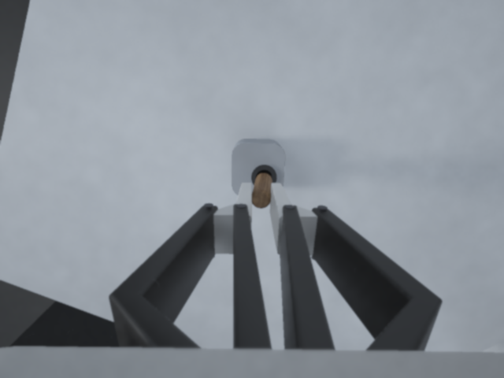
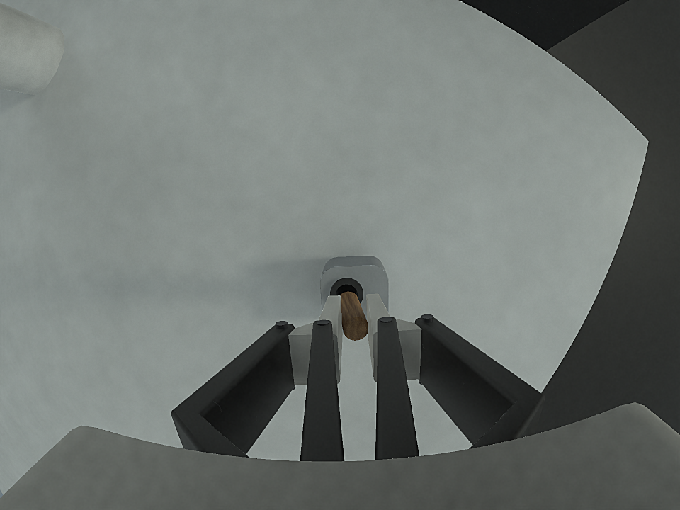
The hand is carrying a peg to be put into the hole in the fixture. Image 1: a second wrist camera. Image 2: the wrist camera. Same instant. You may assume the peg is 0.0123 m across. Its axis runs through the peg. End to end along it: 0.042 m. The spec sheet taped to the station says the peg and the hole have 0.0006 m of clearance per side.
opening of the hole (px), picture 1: (264, 177)
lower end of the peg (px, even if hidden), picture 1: (263, 180)
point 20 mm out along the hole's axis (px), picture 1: (265, 185)
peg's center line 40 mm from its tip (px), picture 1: (260, 198)
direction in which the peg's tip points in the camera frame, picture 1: [0.09, -0.31, 0.95]
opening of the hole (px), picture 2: (346, 294)
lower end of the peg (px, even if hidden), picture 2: (347, 300)
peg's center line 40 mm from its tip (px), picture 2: (355, 328)
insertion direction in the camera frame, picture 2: [0.03, -0.20, 0.98]
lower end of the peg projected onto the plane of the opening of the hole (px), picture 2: (347, 295)
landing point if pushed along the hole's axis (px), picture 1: (263, 177)
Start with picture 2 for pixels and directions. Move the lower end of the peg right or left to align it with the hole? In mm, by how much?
left, 0.7 mm
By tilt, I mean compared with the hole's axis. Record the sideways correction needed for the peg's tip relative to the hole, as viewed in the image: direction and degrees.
Right, 5.5°
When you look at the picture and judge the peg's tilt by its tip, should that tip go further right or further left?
The tip should go further right.
